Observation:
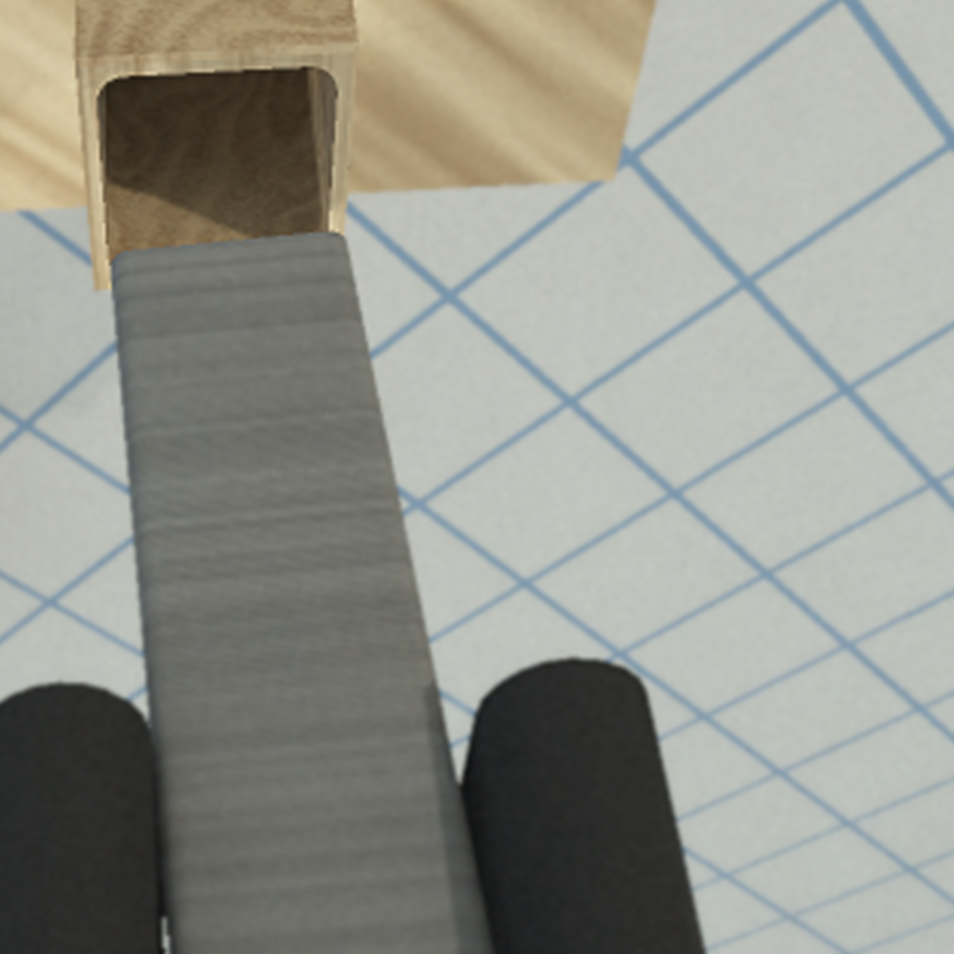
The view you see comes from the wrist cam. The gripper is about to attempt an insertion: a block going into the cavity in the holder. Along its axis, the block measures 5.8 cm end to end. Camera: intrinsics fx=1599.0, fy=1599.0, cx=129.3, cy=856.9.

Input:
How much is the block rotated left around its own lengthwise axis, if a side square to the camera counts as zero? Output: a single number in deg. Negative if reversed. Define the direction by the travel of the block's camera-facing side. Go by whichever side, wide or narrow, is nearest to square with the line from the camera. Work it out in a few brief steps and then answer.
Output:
Across its tip, its midline runs from (128, 337) to (328, 318)
Square to the camera, that would run from (130, 345) to (328, 310)
So it's rolled about 6° right
Final answer: -6

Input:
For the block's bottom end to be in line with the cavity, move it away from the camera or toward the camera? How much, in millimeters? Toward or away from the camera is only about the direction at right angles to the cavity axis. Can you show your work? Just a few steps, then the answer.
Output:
Tip at (228, 328), cavity at (216, 179)
Gap along the axis ≈ 15.3 mm
Pushed straight in, it lands at (218, 177)
Its miss has a component of 1.9 px toward the camera
Scale that way ≈ 12.73 px/mm
Offset = 1.9 / 12.73 = 0.1 mm
Final answer: Away, 0.1 mm

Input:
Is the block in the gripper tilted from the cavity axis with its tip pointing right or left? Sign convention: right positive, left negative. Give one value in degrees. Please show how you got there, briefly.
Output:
Tip at (228, 328)
30 mm back along its center line: (280, 702)
If it were straight, that would be at (252, 704)
The difference has a component of 28.7 px right
At about 18.49 px/mm, that's 28.7 / 18.49 = 1.6 mm
Its back end leans asin(1.6 / 30) = 3° that way, so its tip points left
Final answer: -3

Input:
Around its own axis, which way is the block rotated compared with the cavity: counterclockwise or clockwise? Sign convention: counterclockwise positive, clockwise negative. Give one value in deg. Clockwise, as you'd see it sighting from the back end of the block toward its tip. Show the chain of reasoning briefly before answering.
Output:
Across its tip, its midline runs from (128, 337) to (328, 318)
Matched to the cavity, that would run from (128, 336) to (328, 319)
So it's rolled about 1° counterclockwise
Final answer: +1

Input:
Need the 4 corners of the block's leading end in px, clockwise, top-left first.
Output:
(122, 253), (332, 233), (324, 395), (134, 412)

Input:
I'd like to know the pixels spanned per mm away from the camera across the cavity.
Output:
12.7

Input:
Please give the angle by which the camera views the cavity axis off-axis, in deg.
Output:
36°

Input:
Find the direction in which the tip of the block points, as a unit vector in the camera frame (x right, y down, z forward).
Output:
[-0.06, -0.85, 0.52]

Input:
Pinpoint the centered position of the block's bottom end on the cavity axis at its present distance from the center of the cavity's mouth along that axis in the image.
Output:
(226, 330)

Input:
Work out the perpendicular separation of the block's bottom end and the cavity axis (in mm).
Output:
0.2 mm
